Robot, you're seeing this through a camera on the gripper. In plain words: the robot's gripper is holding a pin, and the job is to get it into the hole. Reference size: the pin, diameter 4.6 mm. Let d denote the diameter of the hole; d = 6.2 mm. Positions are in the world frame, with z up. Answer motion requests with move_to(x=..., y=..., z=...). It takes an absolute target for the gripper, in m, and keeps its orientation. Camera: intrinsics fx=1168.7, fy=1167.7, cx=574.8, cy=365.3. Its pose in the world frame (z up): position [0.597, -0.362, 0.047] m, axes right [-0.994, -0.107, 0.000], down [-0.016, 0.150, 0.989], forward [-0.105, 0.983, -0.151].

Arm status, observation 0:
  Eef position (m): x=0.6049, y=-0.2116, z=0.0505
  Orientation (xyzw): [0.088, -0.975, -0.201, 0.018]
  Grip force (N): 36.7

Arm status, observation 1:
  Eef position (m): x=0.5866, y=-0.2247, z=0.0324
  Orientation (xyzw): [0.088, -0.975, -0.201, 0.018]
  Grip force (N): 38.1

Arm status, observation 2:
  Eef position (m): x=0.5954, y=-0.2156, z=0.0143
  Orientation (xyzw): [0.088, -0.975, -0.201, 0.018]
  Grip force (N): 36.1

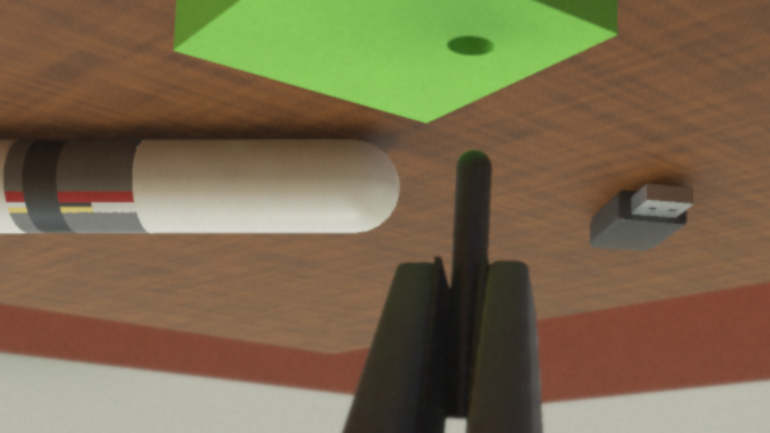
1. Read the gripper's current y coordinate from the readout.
-0.2156 m
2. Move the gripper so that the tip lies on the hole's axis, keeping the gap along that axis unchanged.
move_to(x=0.5961, y=-0.2161, z=0.0143)
